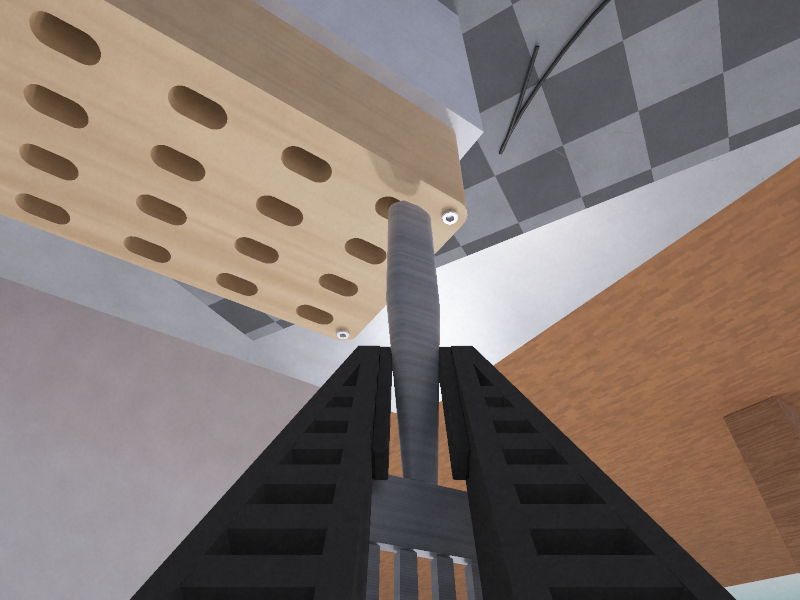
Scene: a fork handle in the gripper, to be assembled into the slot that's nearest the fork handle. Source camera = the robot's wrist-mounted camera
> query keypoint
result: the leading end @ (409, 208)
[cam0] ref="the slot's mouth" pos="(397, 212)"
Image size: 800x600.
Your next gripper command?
Tilt the fork handle's rear end 8° further from the camera, pivoting on its leading end. Roll it 10° clockwise, as seen from its rear end. Move the fork handle 3.4 mm to the left and 4.8 mm further from the camera. Then guide it straight in.
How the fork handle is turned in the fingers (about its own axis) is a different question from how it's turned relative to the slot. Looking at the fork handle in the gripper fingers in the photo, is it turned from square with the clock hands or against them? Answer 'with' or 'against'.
with
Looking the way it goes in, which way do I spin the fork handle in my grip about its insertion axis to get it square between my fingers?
Counterclockwise
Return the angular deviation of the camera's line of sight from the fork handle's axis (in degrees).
30°
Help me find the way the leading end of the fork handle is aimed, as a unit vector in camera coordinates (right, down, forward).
[-0.01, -0.64, 0.77]
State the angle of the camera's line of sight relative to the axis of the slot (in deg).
38°
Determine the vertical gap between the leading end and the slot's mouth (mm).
4.5 mm
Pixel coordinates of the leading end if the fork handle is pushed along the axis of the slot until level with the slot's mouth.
(409, 198)
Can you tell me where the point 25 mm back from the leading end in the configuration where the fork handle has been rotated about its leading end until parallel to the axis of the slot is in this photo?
(410, 270)
